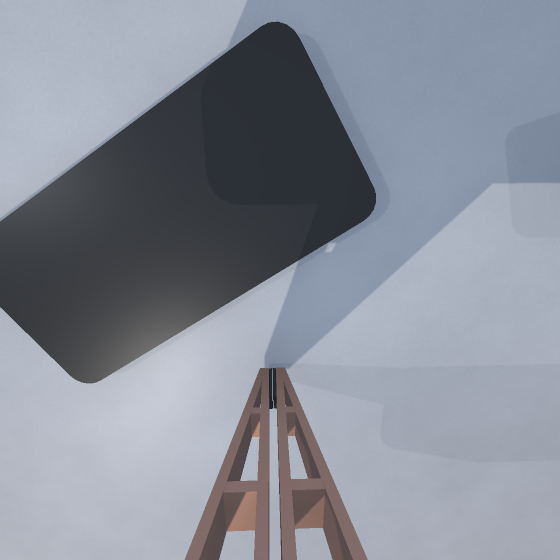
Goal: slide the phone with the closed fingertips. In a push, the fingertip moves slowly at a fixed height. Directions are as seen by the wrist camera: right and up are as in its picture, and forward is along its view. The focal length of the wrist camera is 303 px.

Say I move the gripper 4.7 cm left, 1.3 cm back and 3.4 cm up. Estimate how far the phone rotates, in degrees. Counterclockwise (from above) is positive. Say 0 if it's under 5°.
-16

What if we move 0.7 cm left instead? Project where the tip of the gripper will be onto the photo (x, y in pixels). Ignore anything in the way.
[256, 374]
